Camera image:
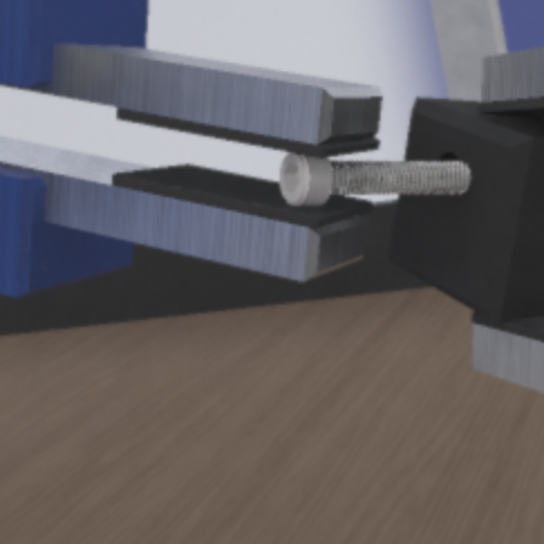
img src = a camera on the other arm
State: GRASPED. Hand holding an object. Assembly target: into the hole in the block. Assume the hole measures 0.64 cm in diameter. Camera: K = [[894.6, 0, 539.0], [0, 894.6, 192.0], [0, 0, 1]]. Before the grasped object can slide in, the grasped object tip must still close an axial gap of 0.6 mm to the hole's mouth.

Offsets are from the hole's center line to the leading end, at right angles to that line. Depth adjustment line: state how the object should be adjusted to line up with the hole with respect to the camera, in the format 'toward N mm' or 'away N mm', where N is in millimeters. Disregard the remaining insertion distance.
away 4.0 mm
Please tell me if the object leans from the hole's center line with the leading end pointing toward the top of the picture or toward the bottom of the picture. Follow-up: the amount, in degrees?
0 deg
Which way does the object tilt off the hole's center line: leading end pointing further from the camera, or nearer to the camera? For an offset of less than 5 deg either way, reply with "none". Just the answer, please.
none
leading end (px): [461, 177]
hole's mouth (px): [448, 171]
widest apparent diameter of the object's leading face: 31 px
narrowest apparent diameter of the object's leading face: 19 px
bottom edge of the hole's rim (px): [448, 191]
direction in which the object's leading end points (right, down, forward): [0.72, -0.01, 0.69]
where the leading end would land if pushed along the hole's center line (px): [464, 177]
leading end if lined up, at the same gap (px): [445, 171]
